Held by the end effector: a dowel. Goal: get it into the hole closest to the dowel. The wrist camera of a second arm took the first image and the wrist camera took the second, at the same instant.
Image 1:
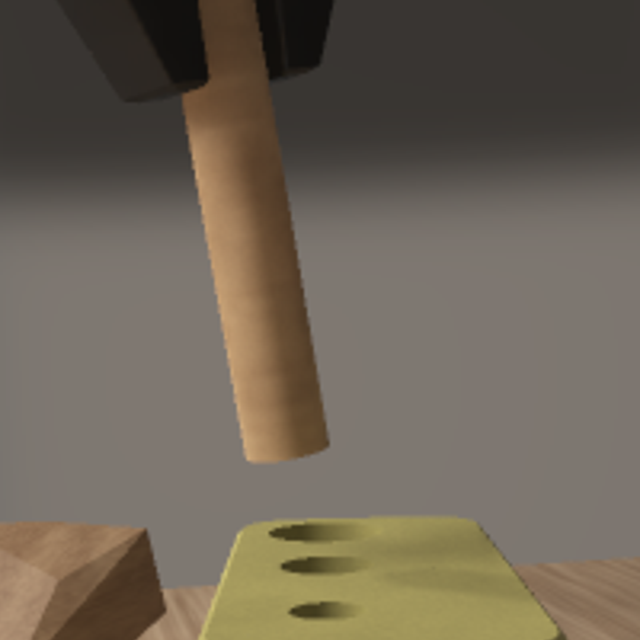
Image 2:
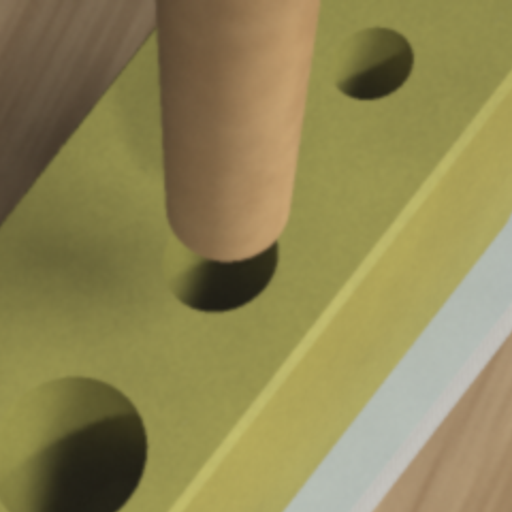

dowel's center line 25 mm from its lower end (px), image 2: (236, 23)
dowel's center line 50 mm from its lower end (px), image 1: (230, 121)
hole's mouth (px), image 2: (219, 258)
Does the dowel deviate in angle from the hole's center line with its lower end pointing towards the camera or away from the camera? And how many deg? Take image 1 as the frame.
away, 6.0°
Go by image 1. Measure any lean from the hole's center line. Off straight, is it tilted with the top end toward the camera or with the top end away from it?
Top toward
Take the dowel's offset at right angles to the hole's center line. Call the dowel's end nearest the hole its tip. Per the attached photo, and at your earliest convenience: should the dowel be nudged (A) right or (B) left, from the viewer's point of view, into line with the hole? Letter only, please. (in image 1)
A
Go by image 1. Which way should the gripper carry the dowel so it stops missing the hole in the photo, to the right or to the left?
It should carry it to the right.
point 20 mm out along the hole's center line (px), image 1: (321, 433)
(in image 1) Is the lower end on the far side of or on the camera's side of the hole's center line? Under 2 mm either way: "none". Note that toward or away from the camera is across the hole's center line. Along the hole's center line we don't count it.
none
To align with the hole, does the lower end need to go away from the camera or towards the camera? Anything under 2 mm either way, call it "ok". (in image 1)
ok
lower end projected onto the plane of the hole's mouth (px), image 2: (248, 287)
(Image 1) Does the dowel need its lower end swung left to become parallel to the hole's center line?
yes
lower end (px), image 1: (287, 451)
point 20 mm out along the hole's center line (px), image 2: (191, 156)
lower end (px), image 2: (227, 204)
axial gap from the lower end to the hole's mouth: 17 mm
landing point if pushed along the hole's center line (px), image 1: (291, 564)
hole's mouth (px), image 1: (326, 565)
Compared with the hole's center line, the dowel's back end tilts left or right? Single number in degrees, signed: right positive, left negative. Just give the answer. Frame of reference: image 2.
+9.4
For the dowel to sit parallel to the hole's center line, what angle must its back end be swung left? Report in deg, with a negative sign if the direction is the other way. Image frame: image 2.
+9.4
